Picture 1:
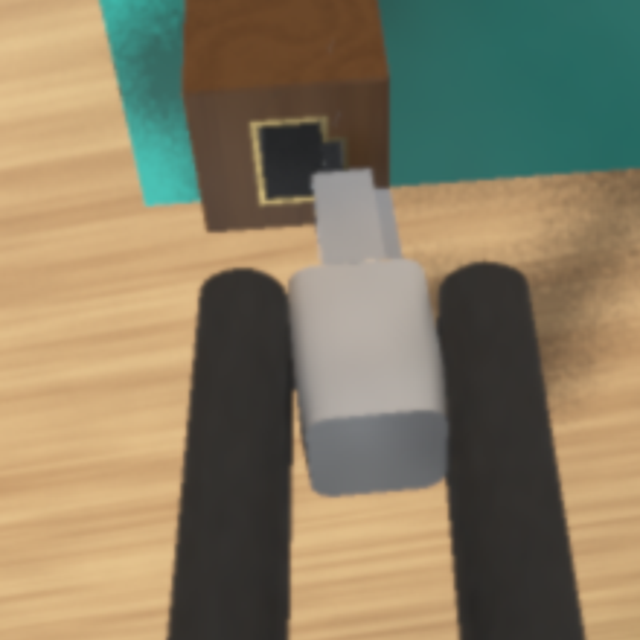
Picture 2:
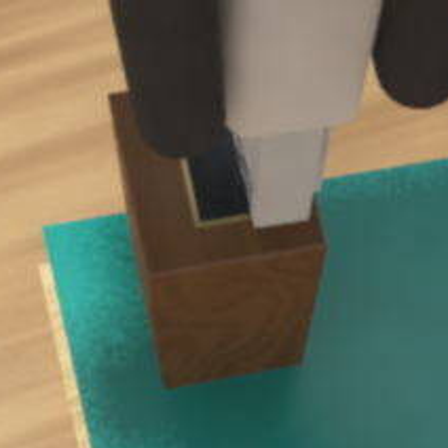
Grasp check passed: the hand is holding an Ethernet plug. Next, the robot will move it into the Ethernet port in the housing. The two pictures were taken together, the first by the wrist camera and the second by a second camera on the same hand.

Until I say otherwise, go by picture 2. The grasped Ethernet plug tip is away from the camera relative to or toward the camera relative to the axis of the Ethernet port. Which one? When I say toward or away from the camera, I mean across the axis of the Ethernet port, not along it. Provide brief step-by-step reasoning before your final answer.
Picture 2: tip at (270, 179), Ethernet port at (218, 169)
Picture 1: tip at (342, 206), Ethernet port at (292, 161)
Let g be the gap along the axis, d the offset away from picture 2's camera, and s the offset to the right in picture 2
s ≈ 6.5 mm
In picture 2 it looks -0.8 mm out along the axis: 0.57 g + 0.82 d - 0.04 s = -0.8
In picture 1 it looks 5.6 mm out along the axis: 0.71 g - 0.68 d + 0.17 s = 5.6
Solving: g = 3.4 mm, d = -3.0 mm
=> Toward
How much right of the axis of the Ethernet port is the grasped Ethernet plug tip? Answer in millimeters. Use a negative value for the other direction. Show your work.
Tip at (270, 179), Ethernet port at (218, 169)
Gap along the axis ≈ 3.4 mm
Pushed straight in, it lands at (269, 198)
Its miss has a component of 52.4 px right
Scale that way ≈ 8.09 px/mm
Offset = 52.4 / 8.09 = 6.5 mm
=> 6.5
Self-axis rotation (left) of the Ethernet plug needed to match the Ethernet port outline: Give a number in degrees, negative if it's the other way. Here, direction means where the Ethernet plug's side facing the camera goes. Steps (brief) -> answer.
Across its tip, its midline runs from (235, 185) to (306, 174)
Matched to the Ethernet port, that would run from (235, 185) to (306, 174)
So it's rolled about 0°
=> 0
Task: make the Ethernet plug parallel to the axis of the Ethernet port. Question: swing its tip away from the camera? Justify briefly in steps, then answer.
If it were straight, the Ethernet plug would be seen about 35° from end-on
It's seen about 38° from end-on
Its tail end leans 38 - 35 = 3° away from the camera, so its tip points toward the camera
=> Yes
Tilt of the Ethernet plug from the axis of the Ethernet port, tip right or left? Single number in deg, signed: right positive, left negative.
0
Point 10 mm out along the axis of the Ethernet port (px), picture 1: (296, 226)
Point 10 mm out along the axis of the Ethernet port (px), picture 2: (218, 107)
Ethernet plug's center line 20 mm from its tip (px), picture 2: (286, 27)
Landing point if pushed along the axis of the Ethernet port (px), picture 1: (340, 185)
